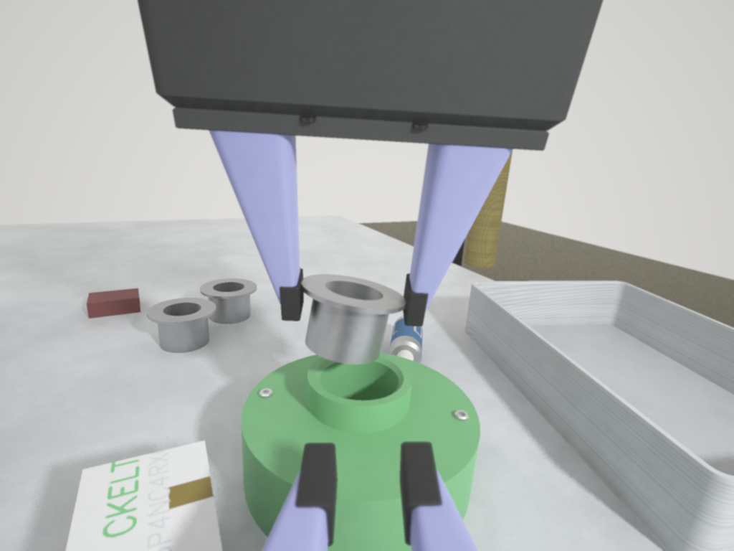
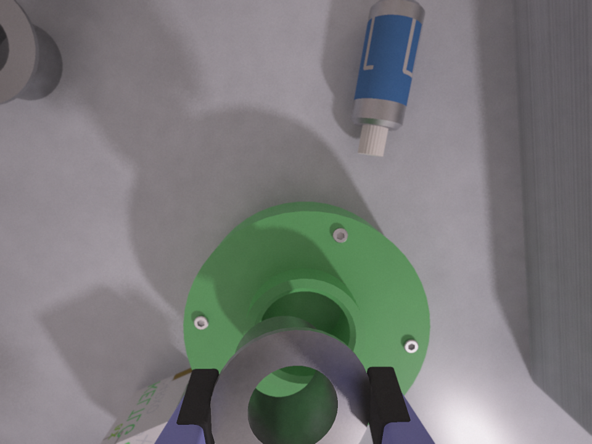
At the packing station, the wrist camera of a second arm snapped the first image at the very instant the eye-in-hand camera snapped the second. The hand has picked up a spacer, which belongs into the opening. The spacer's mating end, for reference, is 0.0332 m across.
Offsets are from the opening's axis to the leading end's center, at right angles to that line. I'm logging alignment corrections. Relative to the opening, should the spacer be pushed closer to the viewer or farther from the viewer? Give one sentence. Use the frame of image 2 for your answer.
It should be pushed closer to the viewer.
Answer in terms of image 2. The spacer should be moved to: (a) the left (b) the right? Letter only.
b
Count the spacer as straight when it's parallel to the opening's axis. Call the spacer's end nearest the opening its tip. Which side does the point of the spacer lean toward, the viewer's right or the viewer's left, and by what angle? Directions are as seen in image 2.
The viewer's left, 8°
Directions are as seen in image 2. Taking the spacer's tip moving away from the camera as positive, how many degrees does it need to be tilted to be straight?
-4°
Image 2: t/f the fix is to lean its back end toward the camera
false
